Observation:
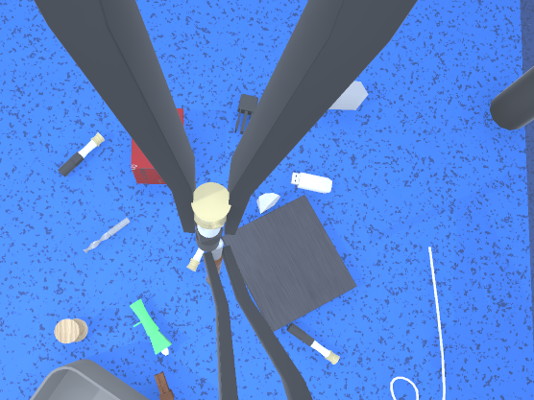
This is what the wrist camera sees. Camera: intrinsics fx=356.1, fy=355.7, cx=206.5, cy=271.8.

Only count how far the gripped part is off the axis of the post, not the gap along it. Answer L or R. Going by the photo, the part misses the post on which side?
L
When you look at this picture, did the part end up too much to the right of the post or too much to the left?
left
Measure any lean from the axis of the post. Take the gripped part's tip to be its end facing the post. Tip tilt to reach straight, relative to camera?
8° toward the camera.
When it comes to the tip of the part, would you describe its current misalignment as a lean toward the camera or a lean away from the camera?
Away
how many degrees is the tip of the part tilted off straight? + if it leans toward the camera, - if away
-8°
